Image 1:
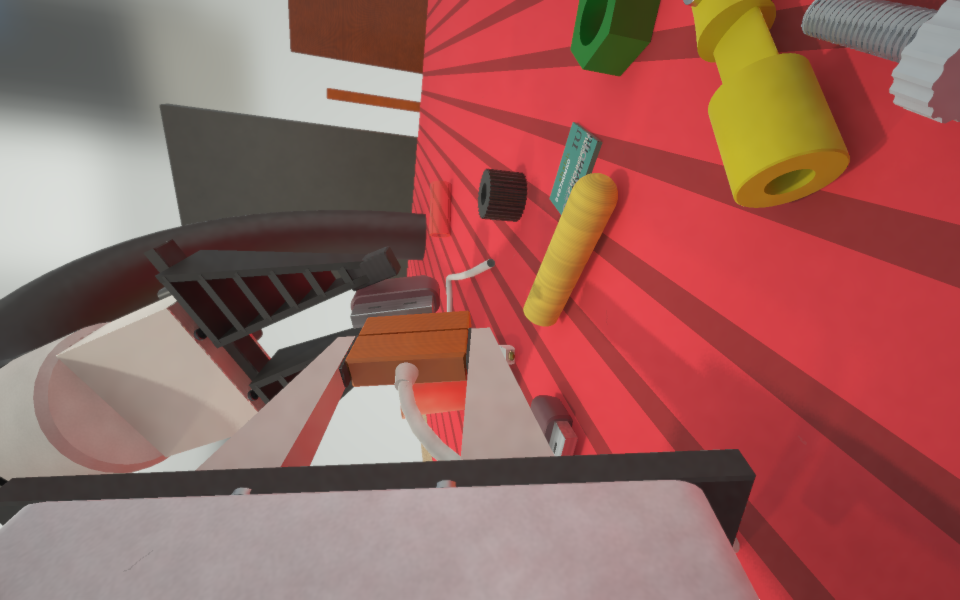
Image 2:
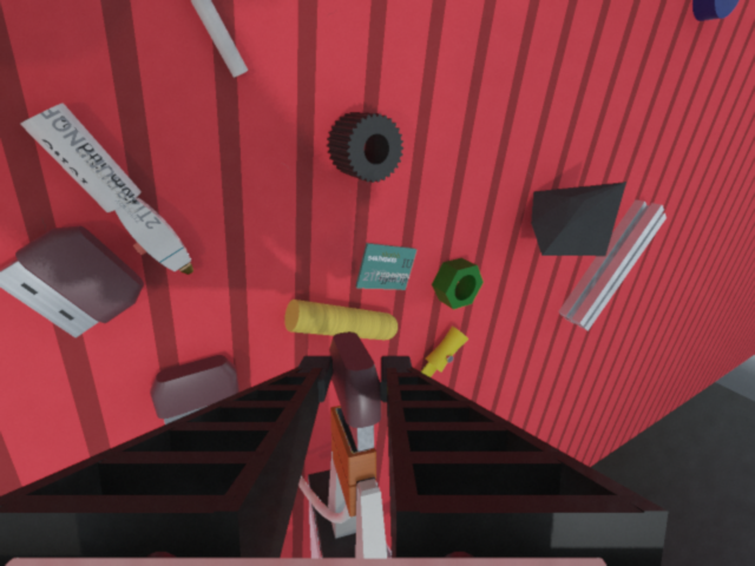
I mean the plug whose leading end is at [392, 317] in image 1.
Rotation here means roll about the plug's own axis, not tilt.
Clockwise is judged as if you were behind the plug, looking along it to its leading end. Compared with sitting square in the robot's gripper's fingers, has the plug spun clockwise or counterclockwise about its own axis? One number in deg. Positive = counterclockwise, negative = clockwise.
+18
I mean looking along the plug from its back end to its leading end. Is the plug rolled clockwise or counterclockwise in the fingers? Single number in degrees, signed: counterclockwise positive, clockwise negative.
+18
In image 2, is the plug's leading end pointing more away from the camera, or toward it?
Away
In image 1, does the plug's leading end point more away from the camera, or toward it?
Toward
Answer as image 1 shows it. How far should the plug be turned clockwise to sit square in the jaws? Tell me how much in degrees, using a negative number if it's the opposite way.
-18
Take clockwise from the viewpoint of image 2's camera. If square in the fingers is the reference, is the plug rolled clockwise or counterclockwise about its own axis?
Counterclockwise
